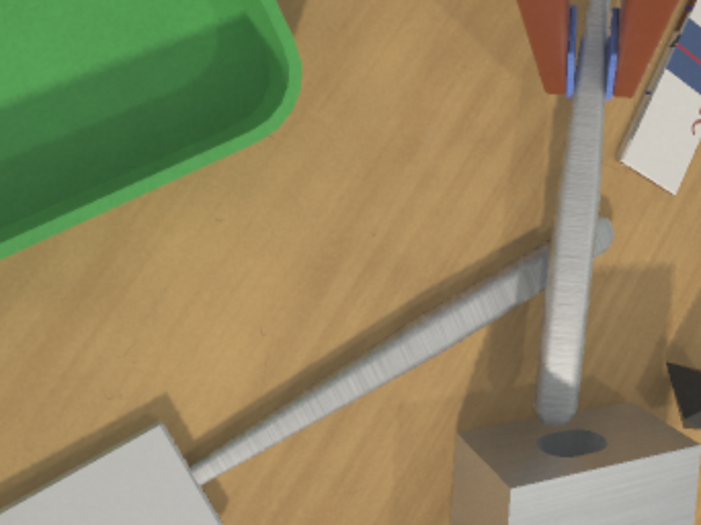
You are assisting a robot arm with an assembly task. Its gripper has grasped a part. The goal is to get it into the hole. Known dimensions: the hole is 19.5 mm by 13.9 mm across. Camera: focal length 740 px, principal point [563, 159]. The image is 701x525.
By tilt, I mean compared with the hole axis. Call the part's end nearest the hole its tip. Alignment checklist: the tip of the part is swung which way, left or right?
left
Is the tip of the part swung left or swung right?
It's swung left.
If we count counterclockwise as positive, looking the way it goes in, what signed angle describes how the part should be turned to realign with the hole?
27.0°
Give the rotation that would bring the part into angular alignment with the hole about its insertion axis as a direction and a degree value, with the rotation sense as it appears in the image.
anticlockwise 27.0 deg
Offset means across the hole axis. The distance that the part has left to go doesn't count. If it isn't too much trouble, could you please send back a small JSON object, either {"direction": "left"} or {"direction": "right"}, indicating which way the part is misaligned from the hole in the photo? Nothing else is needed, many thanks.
{"direction": "left"}
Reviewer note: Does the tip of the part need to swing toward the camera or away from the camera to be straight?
The tip needs to swing 1.5° away from the camera.
